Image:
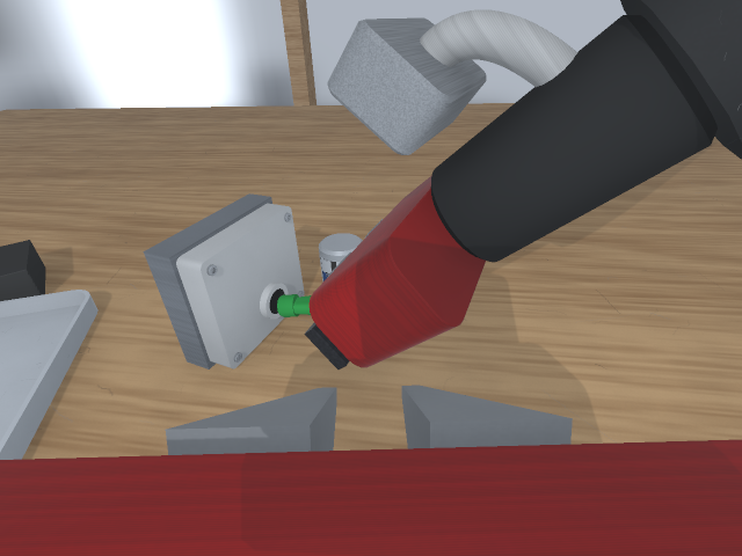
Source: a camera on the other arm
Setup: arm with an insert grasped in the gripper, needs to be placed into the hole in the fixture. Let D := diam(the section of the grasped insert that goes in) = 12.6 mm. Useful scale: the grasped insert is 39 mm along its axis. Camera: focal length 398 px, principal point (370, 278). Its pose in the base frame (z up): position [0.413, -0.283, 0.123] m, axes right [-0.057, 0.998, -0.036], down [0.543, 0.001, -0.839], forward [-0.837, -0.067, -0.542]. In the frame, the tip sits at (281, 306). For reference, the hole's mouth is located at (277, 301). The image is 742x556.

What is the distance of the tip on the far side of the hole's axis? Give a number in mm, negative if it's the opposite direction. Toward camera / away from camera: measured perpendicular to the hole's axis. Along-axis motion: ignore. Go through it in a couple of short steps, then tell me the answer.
Tip at (281, 306), hole at (277, 301)
Gap along the axis ≈ 4.0 mm
Pushed straight in, it lands at (275, 304)
Its miss has a component of 1.1 px nearer to the camera
Scale that way ≈ 0.98 px/mm
Offset = 1.1 / 0.98 = 1.1 mm
Answer: -1.1
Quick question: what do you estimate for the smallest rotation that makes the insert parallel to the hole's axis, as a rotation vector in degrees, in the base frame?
[-6, 2, -16]
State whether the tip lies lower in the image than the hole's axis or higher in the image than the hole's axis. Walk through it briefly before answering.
Tip at (281, 306), hole at (277, 301)
Gap along the axis ≈ 4.0 mm
Pushed straight in, it lands at (275, 304)
Its miss has a component of 3.7 px toward the bottom of the picture
Scale that way ≈ 1.78 px/mm
Offset = 3.7 / 1.78 = 2.1 mm
Answer: Lower
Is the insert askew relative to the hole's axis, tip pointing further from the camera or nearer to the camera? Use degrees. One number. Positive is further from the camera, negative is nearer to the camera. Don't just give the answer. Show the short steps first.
If it were straight, the insert would be seen about 58° from end-on
It's seen about 66° from end-on
Its rear end leans 66 - 58 = 8° further from the camera, so its tip points nearer to the camera
Answer: -8
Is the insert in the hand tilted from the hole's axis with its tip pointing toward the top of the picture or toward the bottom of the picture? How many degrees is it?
Down, 16°
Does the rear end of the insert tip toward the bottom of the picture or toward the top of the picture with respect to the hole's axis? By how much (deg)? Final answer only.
Up, 16°
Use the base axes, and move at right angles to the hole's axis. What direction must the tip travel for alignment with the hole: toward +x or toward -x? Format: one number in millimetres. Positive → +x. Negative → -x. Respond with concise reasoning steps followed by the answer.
Move toward the bottom of the picture ≈ -2.1 mm, along [0.64, -0.24, -0.73]
Move further from the camera ≈ 1.2 mm, along [-0.69, 0.26, -0.68]
x: -2.1 × 0.64 + 1.2 × -0.69 = -2.2 mm
Answer: -2.2
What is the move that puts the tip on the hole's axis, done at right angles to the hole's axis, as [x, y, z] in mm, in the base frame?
[-2.1, 0.8, 0.7]
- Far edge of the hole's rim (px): (283, 303)
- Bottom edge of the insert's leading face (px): (281, 315)
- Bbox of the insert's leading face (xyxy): [277, 296, 285, 315]
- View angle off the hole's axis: 57°
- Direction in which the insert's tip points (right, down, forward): [-0.98, 0.05, 0.19]
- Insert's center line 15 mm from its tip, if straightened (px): (304, 312)
